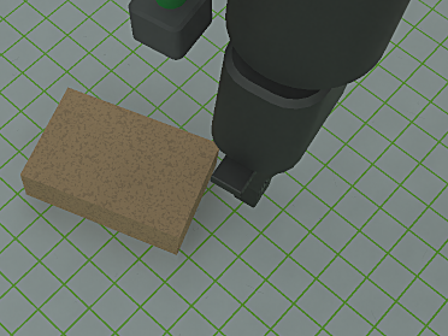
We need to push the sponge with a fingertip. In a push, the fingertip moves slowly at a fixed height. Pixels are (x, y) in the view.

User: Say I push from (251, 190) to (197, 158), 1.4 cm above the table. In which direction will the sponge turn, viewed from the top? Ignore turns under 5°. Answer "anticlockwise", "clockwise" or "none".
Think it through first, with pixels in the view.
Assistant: In the view, it goes mostly left.
The center of mass is at (121, 169).
The push's line passes above the center of mass.
Pushing left, above the center of mass, turns it counterclockwise.
Answer: anticlockwise
